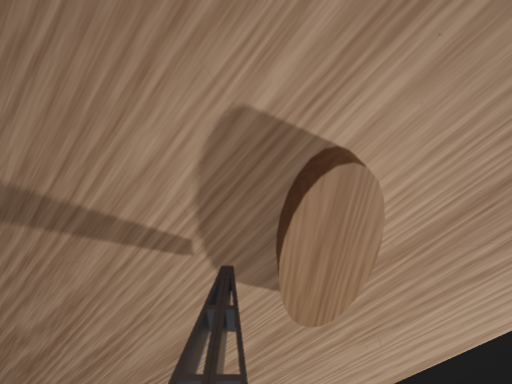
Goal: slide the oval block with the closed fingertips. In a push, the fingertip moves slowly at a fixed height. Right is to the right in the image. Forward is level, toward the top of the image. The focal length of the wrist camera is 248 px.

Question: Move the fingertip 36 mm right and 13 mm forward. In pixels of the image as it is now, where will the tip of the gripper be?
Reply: [301, 253]

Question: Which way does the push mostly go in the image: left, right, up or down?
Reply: right

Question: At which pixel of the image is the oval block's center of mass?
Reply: [322, 246]

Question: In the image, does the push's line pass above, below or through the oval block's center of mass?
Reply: Through it

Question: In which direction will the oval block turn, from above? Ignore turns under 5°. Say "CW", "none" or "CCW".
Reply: none

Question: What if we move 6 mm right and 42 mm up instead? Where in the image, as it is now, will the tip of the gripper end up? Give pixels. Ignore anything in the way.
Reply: [233, 363]

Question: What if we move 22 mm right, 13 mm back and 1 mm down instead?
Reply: [271, 289]

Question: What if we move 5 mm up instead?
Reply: [227, 280]

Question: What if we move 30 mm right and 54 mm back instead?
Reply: [282, 338]
